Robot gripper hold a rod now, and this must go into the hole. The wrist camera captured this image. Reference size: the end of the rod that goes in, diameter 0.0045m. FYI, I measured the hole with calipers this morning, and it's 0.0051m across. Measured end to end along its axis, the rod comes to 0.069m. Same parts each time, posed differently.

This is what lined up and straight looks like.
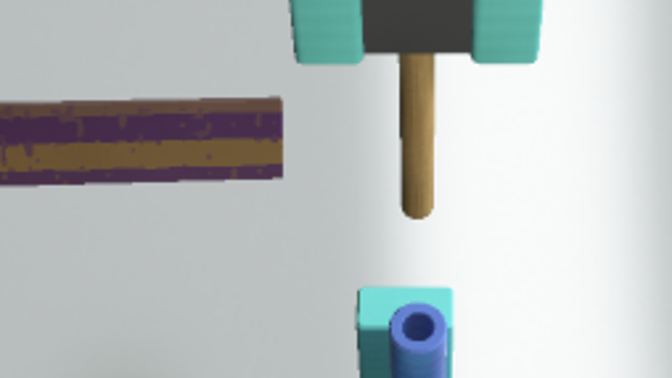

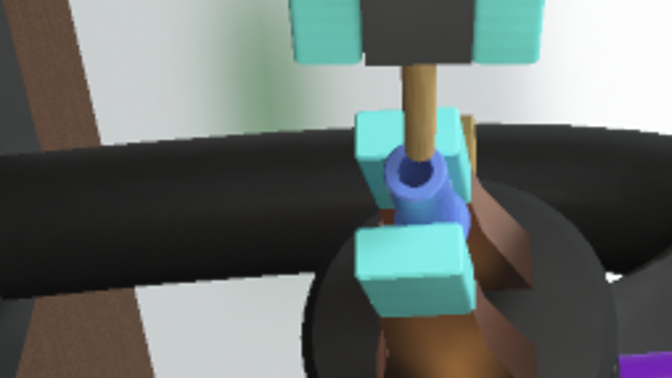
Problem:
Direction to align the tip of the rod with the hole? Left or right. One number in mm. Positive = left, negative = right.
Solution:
1.8

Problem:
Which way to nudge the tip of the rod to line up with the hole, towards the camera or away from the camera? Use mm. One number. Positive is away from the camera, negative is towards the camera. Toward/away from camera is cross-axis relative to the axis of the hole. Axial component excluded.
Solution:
-2.1

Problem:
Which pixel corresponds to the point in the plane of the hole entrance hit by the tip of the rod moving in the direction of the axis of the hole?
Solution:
[421, 153]

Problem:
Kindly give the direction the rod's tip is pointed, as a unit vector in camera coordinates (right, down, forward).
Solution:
[-0.03, 0.43, 0.90]

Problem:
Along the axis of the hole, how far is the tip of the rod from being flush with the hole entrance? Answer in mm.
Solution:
2.7 mm

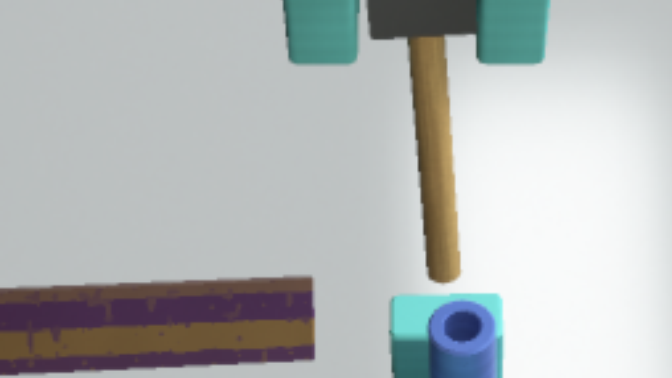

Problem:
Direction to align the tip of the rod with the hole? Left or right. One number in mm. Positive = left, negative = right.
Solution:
-2.2

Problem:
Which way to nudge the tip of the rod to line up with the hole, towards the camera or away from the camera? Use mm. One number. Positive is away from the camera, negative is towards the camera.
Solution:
-3.9

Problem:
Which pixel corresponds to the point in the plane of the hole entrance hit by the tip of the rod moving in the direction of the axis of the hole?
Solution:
[444, 302]

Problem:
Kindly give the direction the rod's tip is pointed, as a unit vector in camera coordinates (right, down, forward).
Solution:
[0.05, 0.86, 0.52]

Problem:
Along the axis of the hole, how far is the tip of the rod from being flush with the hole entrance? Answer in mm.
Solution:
6.4 mm

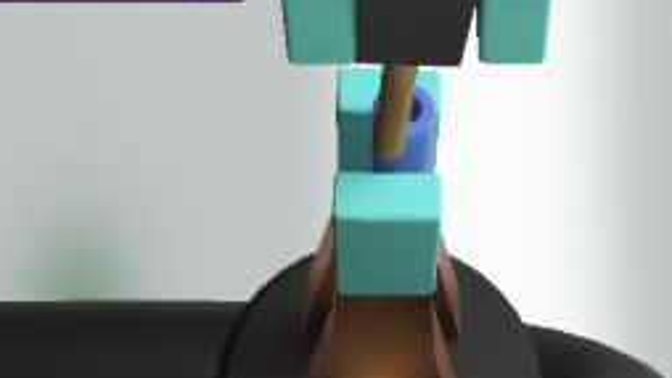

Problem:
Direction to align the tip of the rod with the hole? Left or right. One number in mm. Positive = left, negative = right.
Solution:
-2.1

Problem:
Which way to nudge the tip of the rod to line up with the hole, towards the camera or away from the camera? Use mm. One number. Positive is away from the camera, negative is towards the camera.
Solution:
6.6

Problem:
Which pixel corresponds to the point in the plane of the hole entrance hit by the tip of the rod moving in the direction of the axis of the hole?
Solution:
[387, 146]

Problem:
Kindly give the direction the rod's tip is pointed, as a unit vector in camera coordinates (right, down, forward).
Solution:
[-0.12, 0.42, 0.90]

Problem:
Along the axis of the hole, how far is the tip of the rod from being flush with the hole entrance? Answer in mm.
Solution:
0.5 mm

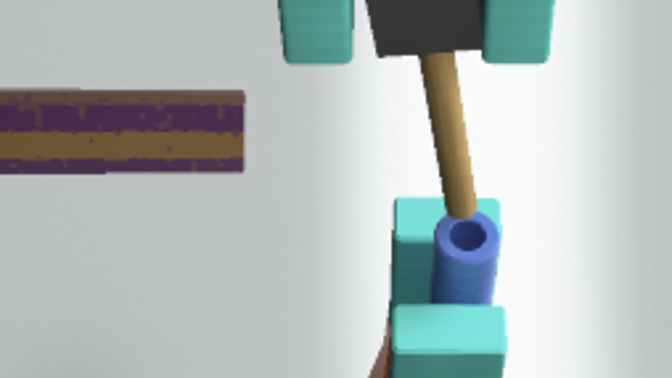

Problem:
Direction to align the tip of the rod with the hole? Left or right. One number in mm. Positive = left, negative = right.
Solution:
-1.2

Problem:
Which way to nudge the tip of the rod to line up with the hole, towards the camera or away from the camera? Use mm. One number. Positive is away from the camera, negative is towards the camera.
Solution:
-2.8

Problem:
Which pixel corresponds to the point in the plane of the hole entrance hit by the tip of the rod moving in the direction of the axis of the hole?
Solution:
[460, 217]

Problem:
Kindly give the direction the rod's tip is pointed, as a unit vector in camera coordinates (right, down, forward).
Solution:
[0.08, 0.64, 0.76]

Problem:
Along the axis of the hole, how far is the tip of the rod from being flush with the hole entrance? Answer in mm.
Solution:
2.7 mm

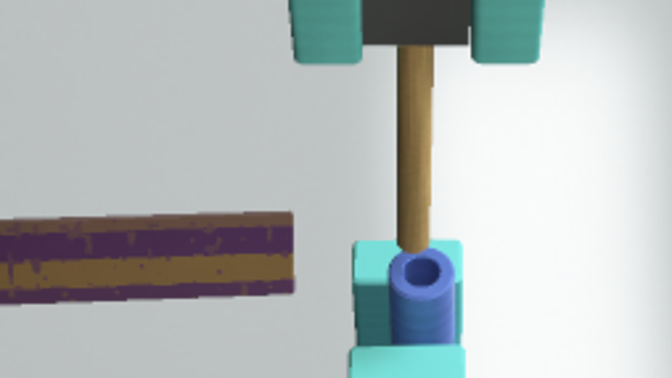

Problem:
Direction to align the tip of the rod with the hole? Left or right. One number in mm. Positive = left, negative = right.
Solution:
-1.0

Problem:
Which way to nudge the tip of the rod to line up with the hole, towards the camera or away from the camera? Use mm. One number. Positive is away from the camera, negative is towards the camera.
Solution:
-2.4

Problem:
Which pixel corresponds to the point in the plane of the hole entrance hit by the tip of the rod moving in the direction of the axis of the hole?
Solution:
[413, 257]

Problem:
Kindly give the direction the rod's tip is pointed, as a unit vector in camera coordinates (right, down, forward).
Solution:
[-0.04, 0.76, 0.65]

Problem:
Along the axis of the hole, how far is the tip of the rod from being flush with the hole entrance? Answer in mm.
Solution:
3.5 mm

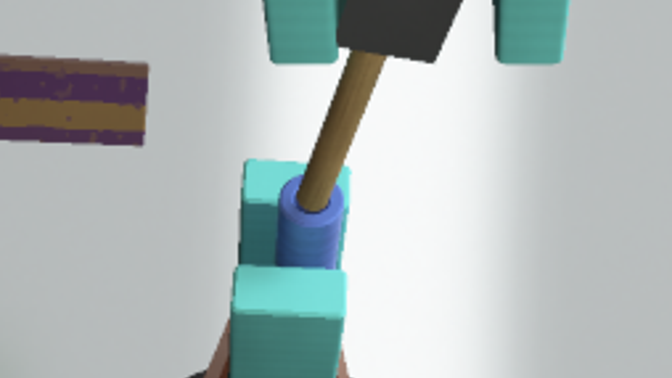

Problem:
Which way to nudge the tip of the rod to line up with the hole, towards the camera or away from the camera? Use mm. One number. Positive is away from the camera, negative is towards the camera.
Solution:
1.7

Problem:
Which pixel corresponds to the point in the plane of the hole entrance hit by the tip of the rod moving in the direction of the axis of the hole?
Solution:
[311, 208]

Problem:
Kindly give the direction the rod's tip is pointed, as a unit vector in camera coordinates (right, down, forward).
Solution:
[-0.30, 0.61, 0.74]

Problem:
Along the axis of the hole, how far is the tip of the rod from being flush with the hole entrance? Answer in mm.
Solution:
2.7 mm
